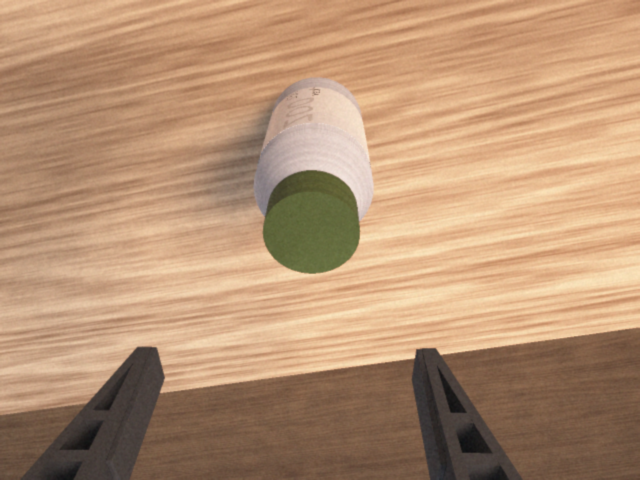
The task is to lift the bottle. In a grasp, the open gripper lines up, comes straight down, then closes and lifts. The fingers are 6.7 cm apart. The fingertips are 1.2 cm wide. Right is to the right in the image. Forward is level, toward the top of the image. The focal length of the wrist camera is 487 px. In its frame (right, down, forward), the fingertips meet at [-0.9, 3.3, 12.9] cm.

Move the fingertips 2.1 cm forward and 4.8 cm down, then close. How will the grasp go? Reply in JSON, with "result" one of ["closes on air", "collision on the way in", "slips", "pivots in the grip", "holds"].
{"result": "holds"}
